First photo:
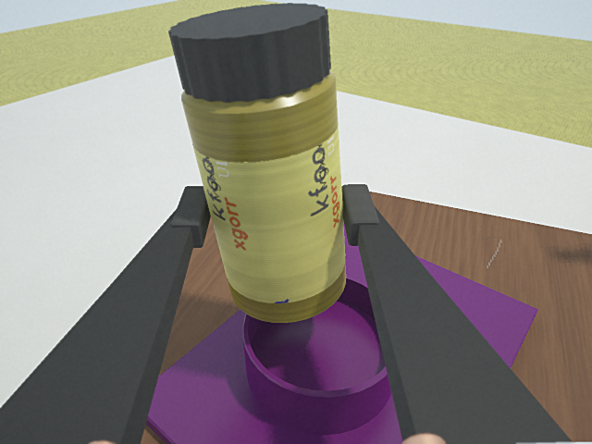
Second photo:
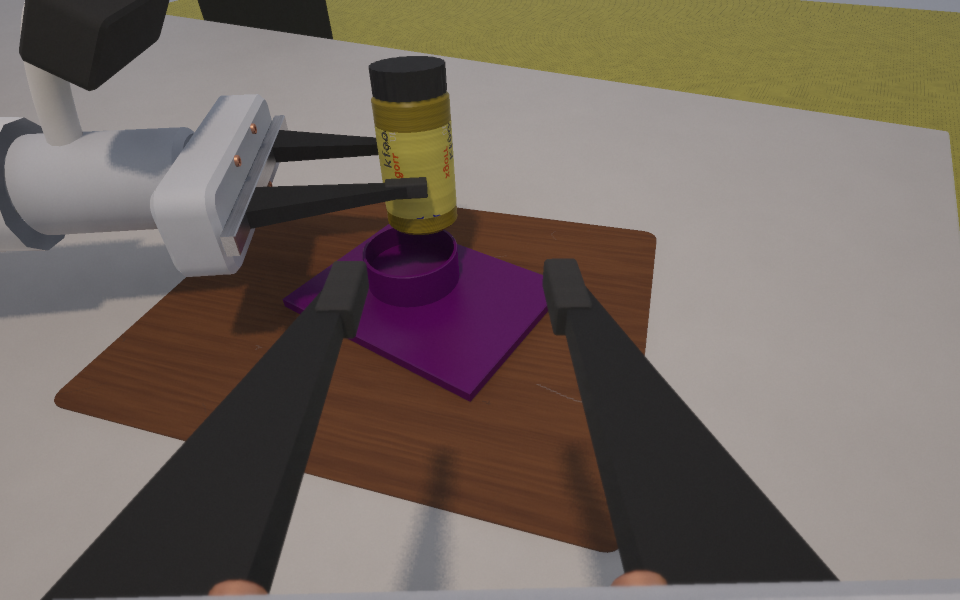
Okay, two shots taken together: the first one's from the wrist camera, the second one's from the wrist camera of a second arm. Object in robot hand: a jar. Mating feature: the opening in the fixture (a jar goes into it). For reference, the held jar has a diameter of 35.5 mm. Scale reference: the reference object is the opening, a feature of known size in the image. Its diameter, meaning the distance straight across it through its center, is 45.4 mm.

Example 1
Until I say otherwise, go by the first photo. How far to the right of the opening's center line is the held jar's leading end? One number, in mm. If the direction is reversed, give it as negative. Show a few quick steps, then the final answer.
Leading end at [288, 283], opening at [322, 324]
Gap along the axis ≈ 9.6 mm
Pushed straight in, it lands at [289, 305]
Its miss has a component of 33.3 px to the left
Scale that way ≈ 3.19 px/mm
Offset = 33.3 / 3.19 = 10.4 mm
Answer: -10.4
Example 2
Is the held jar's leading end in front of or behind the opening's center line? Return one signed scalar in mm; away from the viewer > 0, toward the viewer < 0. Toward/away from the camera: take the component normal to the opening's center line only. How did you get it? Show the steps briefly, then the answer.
The first photo: leading end at [288, 283], opening at [322, 324]
The second photo: leading end at [423, 220], opening at [409, 248]
Let g be the gap along the axis, d the offset away from the first photo's camera, and s the offset to the right in the first photo
s ≈ -10.4 mm
In the first photo it looks 11.6 mm out along the axis: 0.66 g + 0.75 d + 0.04 s = 11.6
In the second photo it looks 13.3 mm out along the axis: 0.82 g - 0.07 d - 0.56 s = 13.3
Solving: g = 9.8 mm, d = 7.4 mm
Answer: 7.4
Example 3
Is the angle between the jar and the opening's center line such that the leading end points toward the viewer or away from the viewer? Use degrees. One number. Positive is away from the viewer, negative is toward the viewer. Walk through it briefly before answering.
If it were straight, the jar would be seen about 47° from end-on
It's seen about 48° from end-on
Its top leans 48 - 47 = 1° away from the viewer, so its leading end points toward the viewer
Answer: -1
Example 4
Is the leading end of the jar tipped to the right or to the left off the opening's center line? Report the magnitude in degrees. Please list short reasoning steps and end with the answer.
Leading end at [288, 283]
50 mm back along its center line: [265, 133]
If it were straight, that would be at [286, 132]
The difference has a component of 21.0 px to the left
At about 4.09 px/mm, that's 21.0 / 4.09 = 5.1 mm
Its top leans asin(5.1 / 50) = 6° that way, so its leading end points to the right
Answer: right, 6°
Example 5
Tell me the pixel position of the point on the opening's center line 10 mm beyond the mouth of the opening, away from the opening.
[323, 301]
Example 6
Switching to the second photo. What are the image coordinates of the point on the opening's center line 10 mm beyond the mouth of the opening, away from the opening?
[407, 232]
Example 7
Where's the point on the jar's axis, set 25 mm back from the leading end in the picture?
[418, 174]
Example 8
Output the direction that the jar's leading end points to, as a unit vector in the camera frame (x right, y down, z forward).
[0.04, 0.82, 0.57]
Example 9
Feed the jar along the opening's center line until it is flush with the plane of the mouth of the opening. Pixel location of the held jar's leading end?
[425, 236]
